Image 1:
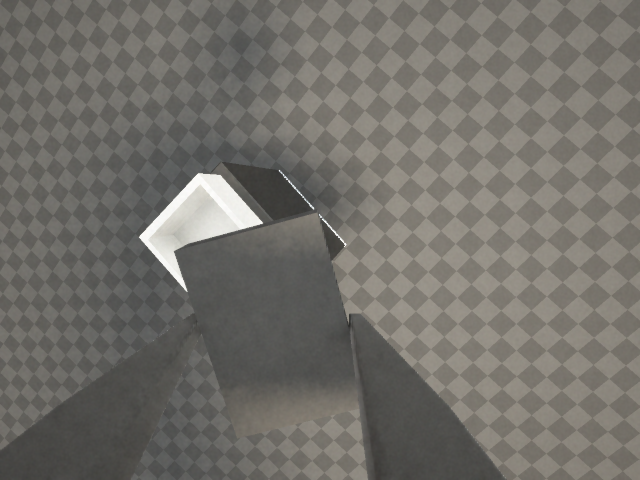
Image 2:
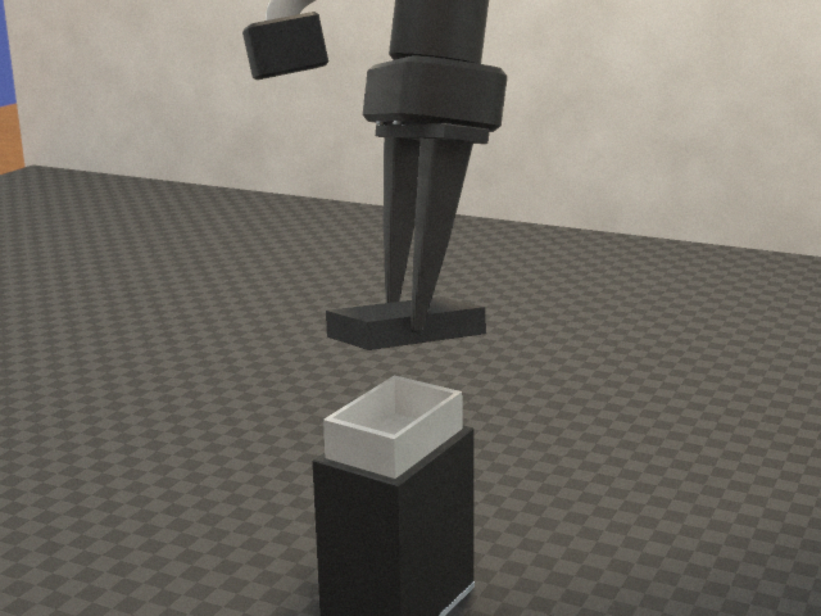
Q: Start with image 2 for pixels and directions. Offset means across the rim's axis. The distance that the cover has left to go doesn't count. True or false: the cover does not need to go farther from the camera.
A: True
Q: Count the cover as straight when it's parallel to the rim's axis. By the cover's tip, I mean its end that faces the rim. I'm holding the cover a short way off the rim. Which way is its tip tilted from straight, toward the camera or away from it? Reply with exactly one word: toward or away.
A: toward
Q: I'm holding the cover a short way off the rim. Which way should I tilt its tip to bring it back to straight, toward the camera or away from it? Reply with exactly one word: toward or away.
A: away
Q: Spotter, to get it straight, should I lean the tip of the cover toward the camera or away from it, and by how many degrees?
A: Away from the camera, 11.2°
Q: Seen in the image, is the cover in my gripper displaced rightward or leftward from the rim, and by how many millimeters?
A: Rightward, 5.8 mm
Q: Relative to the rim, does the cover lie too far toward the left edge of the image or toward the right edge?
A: It lies too far toward the right edge.
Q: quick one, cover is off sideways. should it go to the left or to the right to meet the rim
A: to the left
